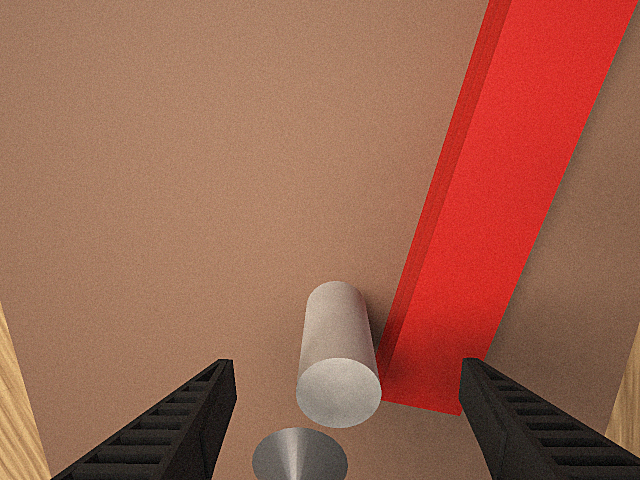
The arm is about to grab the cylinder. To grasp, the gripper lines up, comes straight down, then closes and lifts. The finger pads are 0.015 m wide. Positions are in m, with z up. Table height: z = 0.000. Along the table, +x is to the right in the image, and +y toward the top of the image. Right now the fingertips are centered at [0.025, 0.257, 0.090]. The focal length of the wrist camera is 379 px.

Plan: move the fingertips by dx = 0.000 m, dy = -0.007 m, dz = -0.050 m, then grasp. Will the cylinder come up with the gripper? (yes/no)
yes

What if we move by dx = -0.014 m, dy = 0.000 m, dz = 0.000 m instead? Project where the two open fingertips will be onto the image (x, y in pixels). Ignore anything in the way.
[191, 377] and [414, 376]

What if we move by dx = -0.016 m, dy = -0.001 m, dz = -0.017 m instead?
[204, 349] and [400, 348]
